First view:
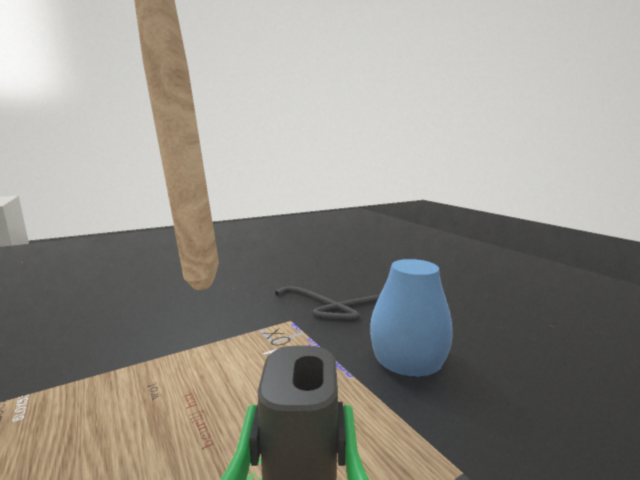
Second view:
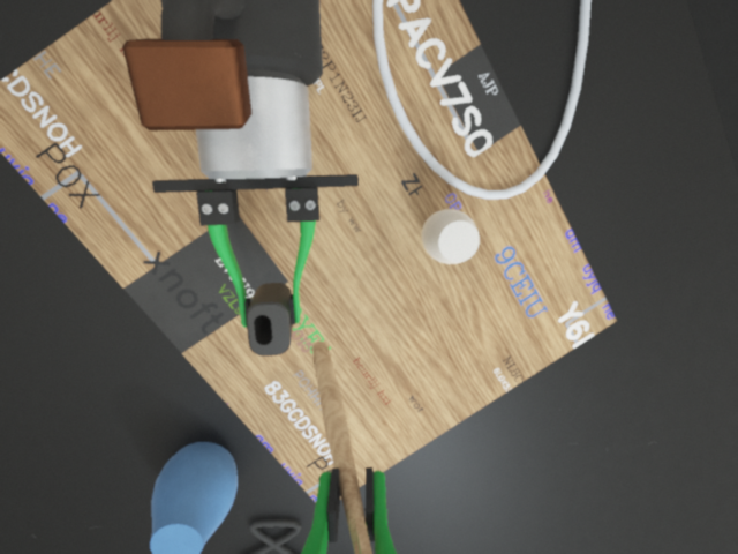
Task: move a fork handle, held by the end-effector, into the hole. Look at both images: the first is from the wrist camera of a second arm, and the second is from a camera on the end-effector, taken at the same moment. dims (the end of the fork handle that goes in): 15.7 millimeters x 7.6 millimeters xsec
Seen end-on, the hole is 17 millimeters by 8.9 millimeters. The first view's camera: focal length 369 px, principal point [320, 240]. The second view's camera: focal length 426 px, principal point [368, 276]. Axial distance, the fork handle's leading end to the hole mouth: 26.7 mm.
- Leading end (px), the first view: [204, 282]
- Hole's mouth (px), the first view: [308, 372]
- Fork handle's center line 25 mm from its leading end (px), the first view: [189, 195]
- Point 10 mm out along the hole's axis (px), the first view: [308, 341]
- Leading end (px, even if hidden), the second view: [320, 353]
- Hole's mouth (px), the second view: [263, 330]
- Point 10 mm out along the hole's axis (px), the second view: [261, 337]
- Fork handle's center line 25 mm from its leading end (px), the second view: [325, 376]
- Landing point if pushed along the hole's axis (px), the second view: [319, 331]
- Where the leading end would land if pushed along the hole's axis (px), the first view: [211, 365]

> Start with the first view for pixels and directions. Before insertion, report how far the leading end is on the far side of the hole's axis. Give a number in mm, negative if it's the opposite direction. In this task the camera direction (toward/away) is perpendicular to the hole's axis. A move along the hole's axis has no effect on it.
8

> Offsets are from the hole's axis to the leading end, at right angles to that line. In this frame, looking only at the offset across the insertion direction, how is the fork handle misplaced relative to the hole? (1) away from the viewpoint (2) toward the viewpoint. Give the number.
1

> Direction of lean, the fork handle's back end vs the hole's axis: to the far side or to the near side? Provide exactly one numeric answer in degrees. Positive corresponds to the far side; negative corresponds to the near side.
-1.5

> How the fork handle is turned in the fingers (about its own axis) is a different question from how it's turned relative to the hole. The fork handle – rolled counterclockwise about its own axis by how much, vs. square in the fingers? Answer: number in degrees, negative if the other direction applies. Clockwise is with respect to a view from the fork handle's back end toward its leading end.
4.2

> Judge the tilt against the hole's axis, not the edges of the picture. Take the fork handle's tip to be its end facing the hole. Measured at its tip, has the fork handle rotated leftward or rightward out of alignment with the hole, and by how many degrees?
Rightward, 4.1°

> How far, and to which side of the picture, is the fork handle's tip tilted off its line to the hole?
4.1° to the right

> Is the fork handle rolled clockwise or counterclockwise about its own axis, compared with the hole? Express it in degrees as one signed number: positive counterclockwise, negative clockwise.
3.8

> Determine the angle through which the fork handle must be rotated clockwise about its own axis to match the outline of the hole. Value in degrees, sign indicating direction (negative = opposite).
3.8

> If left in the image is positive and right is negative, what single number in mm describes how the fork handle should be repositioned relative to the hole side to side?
-28 mm

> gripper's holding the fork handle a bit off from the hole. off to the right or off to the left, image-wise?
to the left

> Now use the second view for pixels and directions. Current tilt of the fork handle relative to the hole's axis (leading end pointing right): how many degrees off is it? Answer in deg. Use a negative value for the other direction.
-3.3

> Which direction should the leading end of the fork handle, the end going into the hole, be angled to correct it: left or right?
right
